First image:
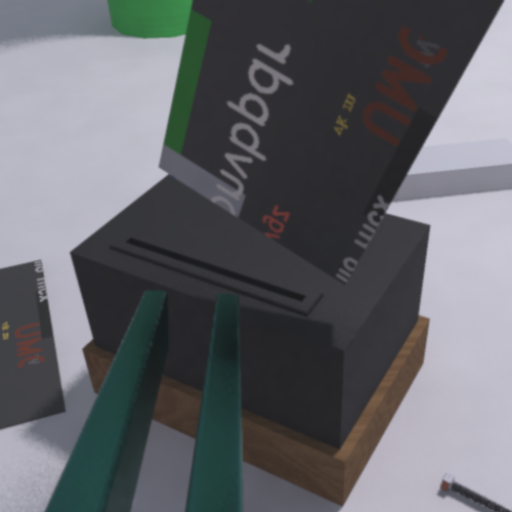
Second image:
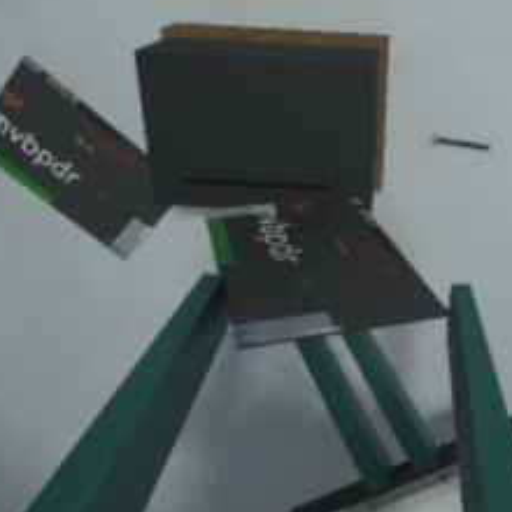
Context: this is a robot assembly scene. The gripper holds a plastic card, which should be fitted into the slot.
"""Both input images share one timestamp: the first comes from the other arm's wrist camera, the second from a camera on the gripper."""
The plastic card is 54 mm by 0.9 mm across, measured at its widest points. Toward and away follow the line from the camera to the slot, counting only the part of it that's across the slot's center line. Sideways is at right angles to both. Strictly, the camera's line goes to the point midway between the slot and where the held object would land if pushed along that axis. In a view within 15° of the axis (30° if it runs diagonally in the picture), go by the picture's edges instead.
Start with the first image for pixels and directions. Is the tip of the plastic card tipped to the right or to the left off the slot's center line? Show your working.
Tip at [250, 224]
50 mm back along its center line: [316, 41]
If it were straight, that would be at [236, 12]
The difference has a component of 74.4 px to the right
At about 5.21 px/mm, that's 74.4 / 5.21 = 14.3 mm
Its rear end leans asin(14.3 / 50) = 17° that way, so its tip points to the left
Answer: Left
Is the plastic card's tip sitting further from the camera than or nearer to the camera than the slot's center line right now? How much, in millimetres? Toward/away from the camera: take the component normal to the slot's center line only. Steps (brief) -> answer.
The first image: tip at [250, 224], slot at [210, 267]
The second image: tip at [282, 203], slot at [255, 184]
Let g be the gap along the axis, d the offset away from the first image's camera, and s the offset to the right in the first image
s ≈ 10.9 mm
In the first image it looks 9.3 mm out along the axis: 0.79 g + 0.61 d - 0.02 s = 9.3
In the second image it looks 11.4 mm across the axis (right is positive): -0.92 d + 0.39 s = 11.4
Solving: g = 18.0 mm, d = -7.8 mm
Answer: 7.8 mm nearer
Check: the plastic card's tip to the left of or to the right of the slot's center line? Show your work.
Tip at [250, 224], slot at [210, 267]
Gap along the axis ≈ 17.9 mm
Pushed straight in, it lands at [253, 282]
Its miss has a component of 41.8 px to the right
Scale that way ≈ 3.85 px/mm
Offset = 41.8 / 3.85 = 10.9 mm
Answer: Right
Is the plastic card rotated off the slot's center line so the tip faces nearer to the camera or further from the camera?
Further
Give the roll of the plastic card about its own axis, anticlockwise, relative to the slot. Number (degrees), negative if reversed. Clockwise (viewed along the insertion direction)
1
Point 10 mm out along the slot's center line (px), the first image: [207, 236]
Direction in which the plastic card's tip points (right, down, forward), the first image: [-0.26, 0.61, 0.75]
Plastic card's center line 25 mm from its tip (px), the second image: [297, 232]
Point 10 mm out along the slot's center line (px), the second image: [249, 193]
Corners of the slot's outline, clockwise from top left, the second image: [181, 177], [329, 185], [329, 191], [182, 183]
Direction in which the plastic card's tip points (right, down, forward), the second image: [-0.33, -0.46, 0.82]
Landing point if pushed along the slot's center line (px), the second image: [291, 186]
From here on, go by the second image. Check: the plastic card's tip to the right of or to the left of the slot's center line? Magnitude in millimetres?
11.8 mm right
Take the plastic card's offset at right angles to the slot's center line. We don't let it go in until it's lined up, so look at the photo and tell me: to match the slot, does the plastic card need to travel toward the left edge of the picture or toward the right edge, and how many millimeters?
Toward the left edge, 11.8 mm
